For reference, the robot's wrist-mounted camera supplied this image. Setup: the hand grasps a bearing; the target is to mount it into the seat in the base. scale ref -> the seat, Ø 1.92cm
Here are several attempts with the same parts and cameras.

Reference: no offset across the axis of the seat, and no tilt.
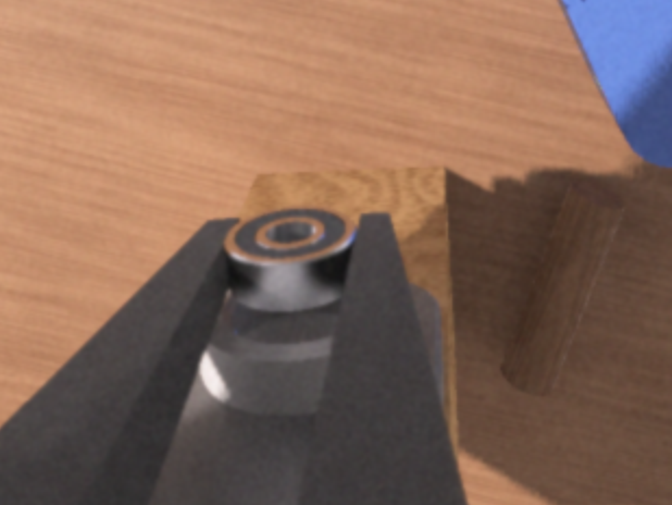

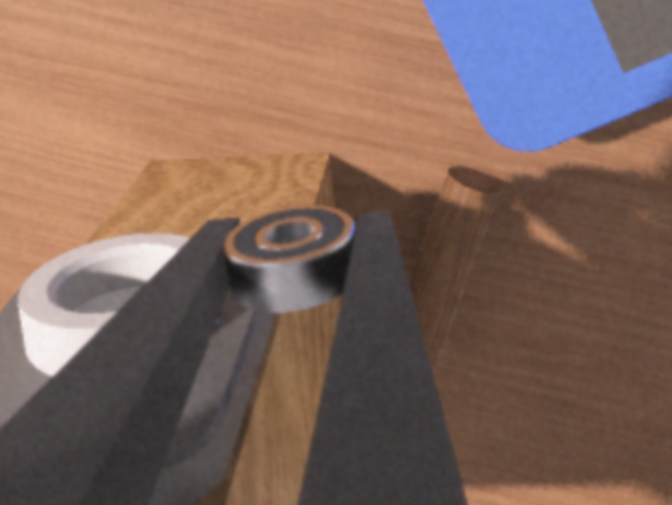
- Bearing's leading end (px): [296, 277]

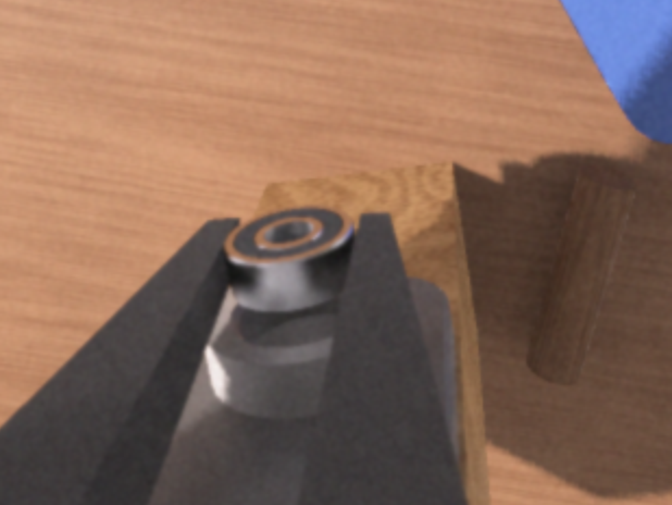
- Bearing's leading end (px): [296, 276]

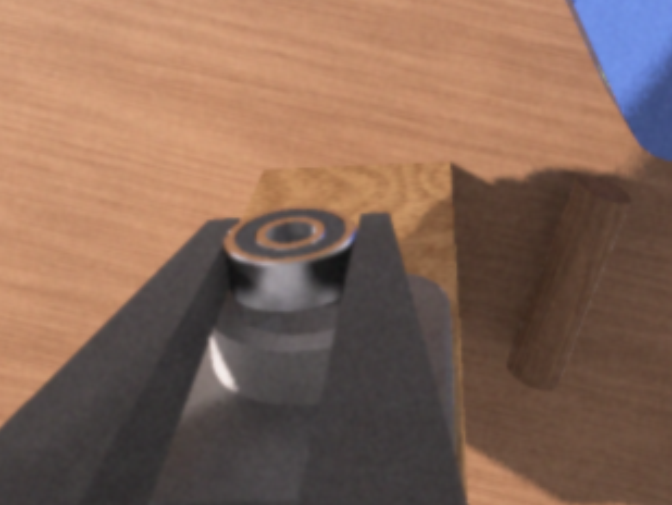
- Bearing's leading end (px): [294, 277]

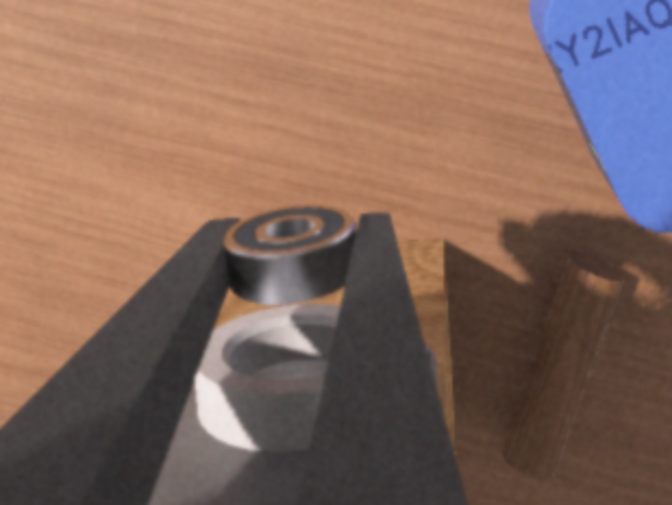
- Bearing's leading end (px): [295, 274]
